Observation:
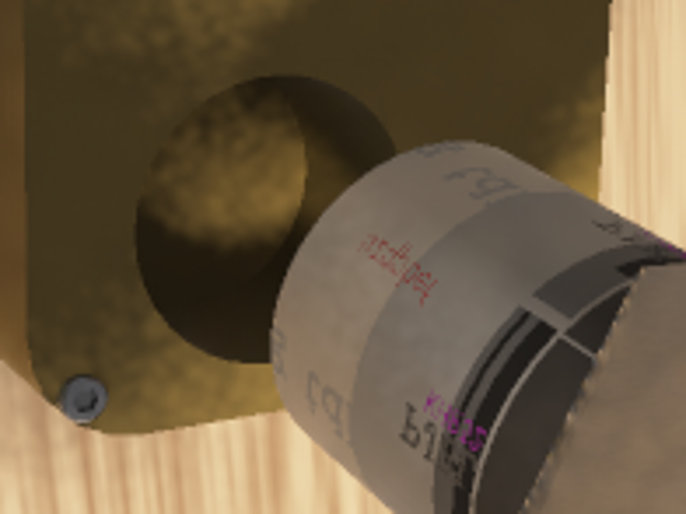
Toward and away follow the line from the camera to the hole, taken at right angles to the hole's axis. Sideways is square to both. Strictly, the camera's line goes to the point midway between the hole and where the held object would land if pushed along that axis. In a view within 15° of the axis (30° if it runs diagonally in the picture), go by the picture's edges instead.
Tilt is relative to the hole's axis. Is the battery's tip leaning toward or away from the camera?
It's leaning toward the camera.

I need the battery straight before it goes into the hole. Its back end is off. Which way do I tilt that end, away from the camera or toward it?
Toward the camera.

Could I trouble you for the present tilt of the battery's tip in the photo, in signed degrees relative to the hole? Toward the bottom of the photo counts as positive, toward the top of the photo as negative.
-7°

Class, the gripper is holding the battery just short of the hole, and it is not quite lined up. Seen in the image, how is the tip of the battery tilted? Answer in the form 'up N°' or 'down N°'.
up 7°

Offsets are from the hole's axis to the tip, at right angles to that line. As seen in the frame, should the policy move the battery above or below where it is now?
Above

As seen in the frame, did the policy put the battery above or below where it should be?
Below

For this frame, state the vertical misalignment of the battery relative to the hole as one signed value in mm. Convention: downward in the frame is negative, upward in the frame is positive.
-1.3 mm
